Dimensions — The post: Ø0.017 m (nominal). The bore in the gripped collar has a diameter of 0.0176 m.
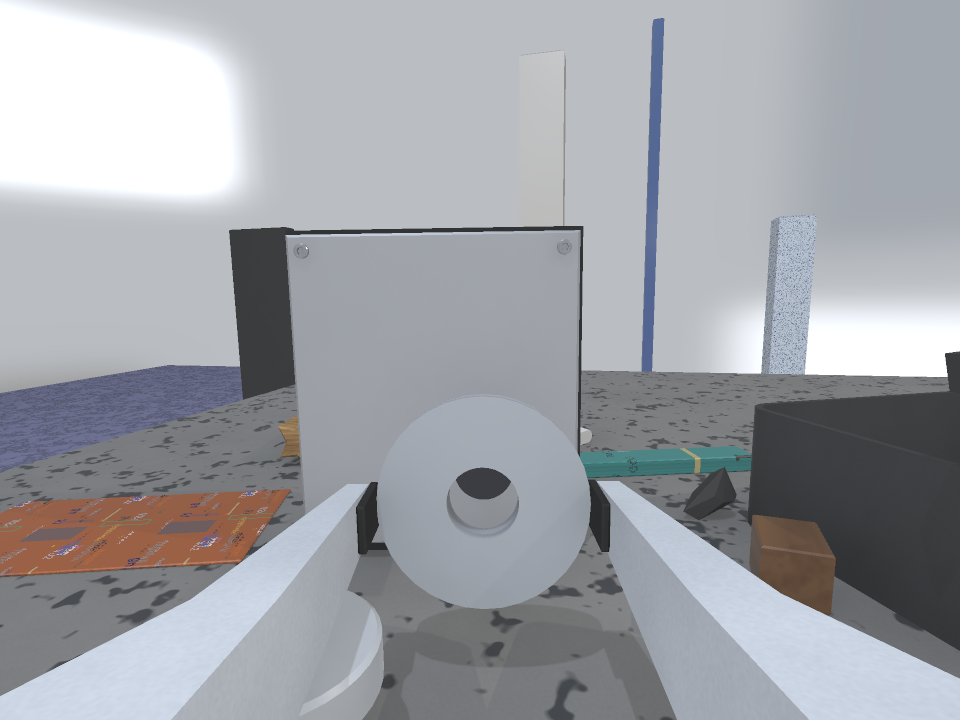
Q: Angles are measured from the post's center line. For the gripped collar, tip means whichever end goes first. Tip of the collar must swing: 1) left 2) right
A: 1
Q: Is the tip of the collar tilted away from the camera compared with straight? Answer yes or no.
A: yes
